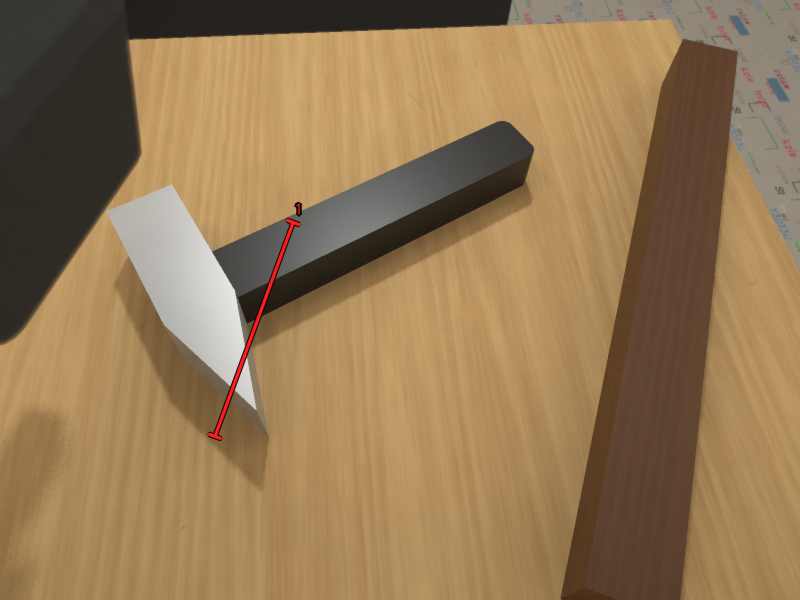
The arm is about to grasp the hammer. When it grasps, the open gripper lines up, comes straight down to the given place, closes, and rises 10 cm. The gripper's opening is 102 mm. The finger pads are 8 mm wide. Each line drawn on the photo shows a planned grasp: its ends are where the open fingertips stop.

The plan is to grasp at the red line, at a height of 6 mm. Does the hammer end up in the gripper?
No.
